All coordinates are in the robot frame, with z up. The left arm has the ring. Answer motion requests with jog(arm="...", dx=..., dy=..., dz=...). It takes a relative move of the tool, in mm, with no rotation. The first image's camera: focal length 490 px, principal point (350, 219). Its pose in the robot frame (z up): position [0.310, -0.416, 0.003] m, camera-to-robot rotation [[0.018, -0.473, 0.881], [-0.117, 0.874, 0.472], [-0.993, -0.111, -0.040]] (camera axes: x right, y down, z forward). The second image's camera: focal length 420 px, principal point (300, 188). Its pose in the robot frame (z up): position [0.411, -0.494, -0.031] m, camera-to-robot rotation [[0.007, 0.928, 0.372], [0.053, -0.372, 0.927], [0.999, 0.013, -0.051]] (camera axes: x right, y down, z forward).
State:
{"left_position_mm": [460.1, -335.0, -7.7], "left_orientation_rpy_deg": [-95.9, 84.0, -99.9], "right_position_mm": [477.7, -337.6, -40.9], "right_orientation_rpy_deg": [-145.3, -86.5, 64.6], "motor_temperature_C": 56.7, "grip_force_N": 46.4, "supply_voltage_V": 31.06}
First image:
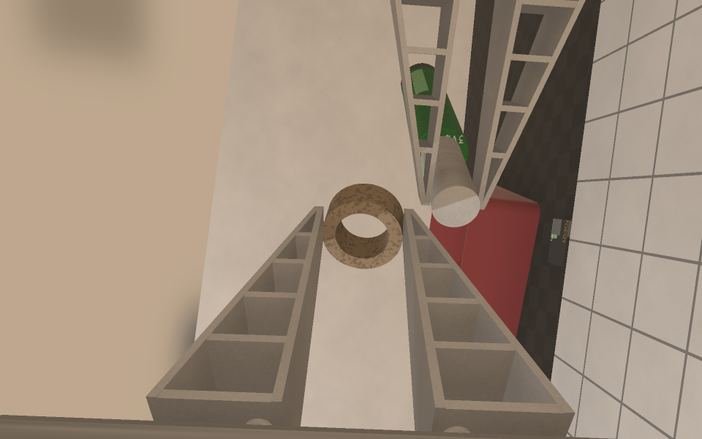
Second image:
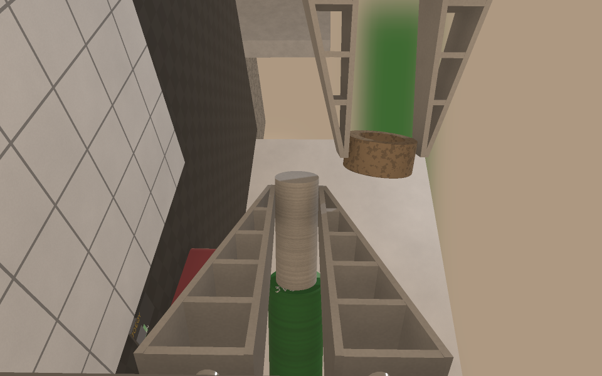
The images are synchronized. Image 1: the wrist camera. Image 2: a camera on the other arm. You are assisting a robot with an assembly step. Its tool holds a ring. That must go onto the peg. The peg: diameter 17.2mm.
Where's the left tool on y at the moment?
-335.0
